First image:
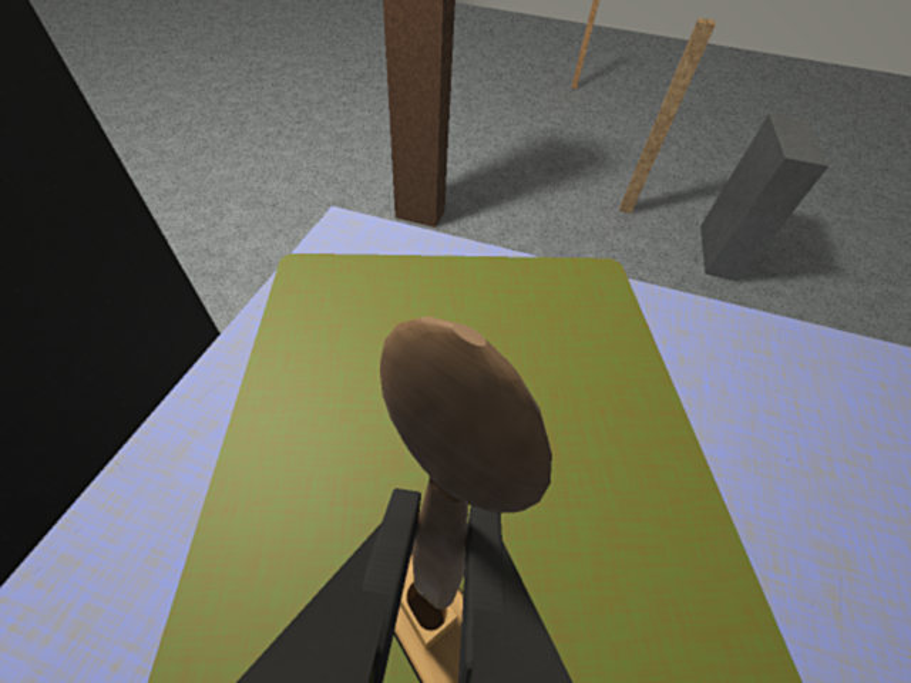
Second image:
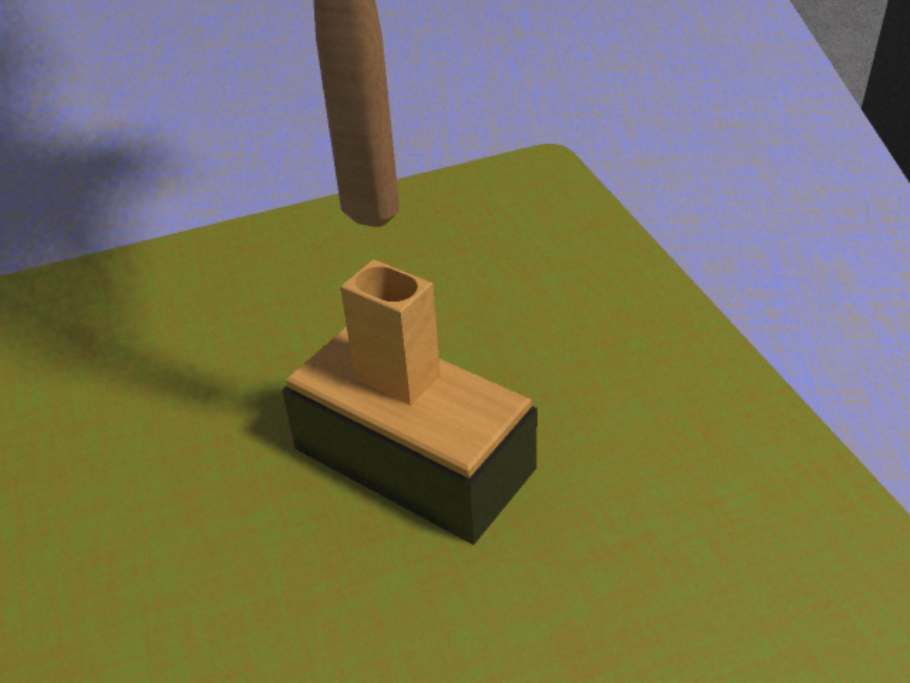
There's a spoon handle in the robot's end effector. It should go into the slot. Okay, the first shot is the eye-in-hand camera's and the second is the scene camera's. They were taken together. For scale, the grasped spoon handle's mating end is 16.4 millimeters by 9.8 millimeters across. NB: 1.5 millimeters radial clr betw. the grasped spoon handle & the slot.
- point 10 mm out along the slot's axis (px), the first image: [427, 600]
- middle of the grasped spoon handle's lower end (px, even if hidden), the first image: [434, 588]
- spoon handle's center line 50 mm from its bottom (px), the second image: [349, 45]
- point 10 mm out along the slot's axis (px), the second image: [383, 256]
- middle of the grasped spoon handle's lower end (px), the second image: [371, 219]
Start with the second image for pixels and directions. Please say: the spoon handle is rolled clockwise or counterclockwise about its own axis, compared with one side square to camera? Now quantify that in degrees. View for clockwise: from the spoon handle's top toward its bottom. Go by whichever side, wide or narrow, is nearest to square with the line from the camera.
clockwise, 27 degrees
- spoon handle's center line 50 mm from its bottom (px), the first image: [438, 556]
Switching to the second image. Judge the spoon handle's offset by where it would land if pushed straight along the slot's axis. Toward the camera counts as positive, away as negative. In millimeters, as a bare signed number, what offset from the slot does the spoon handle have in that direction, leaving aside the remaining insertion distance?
2.3
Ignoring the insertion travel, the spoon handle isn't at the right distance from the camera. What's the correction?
Move it farther from the camera.
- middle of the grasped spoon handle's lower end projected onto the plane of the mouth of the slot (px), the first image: [432, 598]
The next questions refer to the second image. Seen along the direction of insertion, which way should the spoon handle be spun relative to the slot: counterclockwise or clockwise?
It should be spun clockwise.
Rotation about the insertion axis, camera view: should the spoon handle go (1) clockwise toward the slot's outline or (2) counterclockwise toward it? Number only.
1
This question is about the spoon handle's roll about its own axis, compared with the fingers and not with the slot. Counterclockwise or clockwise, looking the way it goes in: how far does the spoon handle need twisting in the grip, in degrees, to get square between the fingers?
counterclockwise, 30 degrees
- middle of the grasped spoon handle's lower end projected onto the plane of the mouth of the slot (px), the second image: [380, 289]
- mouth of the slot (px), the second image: [386, 283]
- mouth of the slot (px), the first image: [426, 603]
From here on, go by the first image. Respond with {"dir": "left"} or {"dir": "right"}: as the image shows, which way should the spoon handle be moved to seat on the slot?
{"dir": "left"}
